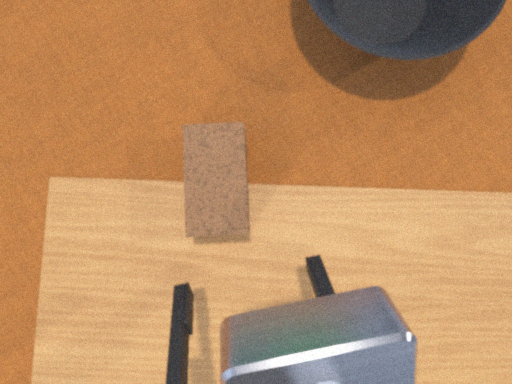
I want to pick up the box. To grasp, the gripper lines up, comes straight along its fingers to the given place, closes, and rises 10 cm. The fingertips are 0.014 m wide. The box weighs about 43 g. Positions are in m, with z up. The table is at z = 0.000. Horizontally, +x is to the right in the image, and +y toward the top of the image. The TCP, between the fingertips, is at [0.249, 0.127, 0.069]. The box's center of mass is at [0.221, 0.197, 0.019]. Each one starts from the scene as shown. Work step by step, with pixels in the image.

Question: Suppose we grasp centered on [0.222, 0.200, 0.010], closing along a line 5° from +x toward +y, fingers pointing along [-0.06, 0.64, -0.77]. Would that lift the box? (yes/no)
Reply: Open fingertips: [175, 184] and [266, 175]
Their height above the table: 0.010 m
Way in: clear.
The fingers overlap it by 0.043 m from their tips.
Width at the pads: 0.050 m
Once gripped, the pads press on it head-on.
Weight: about 43 g
Center of mass: [218, 181]
The pads can hold that.
Answer: yes

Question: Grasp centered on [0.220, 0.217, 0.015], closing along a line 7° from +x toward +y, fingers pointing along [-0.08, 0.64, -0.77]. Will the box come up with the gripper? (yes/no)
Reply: Open fingertips: [171, 165] and [263, 153]
Their height above the table: 0.015 m
Way in: clear.
The fingers overlap it by 0.037 m from their tips.
Width at the pads: 0.051 m
Once gripped, the pads press on it head-on.
Weight: about 43 g
Center of mass: [218, 181]
The pads can hold that.
Answer: yes

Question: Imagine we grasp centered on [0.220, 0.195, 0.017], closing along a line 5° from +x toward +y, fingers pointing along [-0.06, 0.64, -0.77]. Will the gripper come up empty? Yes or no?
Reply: Open fingertips: [170, 189] and [263, 181]
Their height above the table: 0.017 m
Way in: clear.
The fingers overlap it by 0.034 m from their tips.
Width at the pads: 0.050 m
Once gripped, the pads press on it head-on.
Weight: about 43 g
Center of mass: [218, 181]
The pads can hold that.
Answer: No

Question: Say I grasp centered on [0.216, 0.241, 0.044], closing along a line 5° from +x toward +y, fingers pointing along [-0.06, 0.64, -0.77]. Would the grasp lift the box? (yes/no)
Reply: Open fingertips: [157, 127] and [259, 118]
Their height above the table: 0.044 m
Way in: clear.
Between the pads: nothing. They close 0.001 m short of it.
Answer: no

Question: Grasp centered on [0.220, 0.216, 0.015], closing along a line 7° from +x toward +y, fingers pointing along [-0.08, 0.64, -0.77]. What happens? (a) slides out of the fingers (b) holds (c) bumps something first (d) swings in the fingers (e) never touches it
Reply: Open fingertips: [170, 166] and [262, 155]
Their height above the table: 0.015 m
Way in: clear.
The fingers overlap it by 0.036 m from their tips.
Width at the pads: 0.051 m
Once gripped, the pads press on it head-on.
Weight: about 43 g
Center of mass: [218, 181]
The pads can hold that.
Answer: b

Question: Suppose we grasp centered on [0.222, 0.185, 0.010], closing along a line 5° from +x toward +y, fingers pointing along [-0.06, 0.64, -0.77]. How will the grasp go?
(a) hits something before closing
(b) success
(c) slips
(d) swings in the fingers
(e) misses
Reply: Open fingertips: [174, 201] and [265, 193]
Their height above the table: 0.010 m
Way in: clear.
The fingers overlap it by 0.044 m from their tips.
Width at the pads: 0.050 m
Once gripped, the pads press on it head-on.
Weight: about 43 g
Center of mass: [218, 181]
The pads can hold that.
Answer: b
